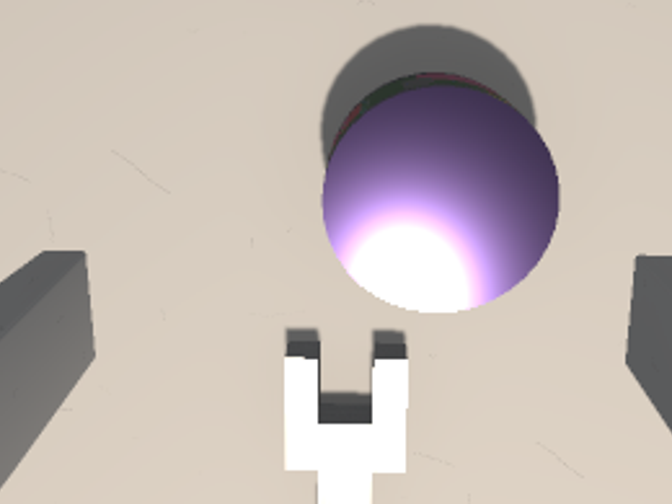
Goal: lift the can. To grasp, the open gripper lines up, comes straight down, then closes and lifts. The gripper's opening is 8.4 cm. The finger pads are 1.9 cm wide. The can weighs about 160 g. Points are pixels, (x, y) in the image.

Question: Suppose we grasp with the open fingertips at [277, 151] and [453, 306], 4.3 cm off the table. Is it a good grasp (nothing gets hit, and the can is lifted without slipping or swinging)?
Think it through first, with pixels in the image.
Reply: Way in: clear.
Between the pads: nothing. They close 0.8 cm short of it.
Answer: No
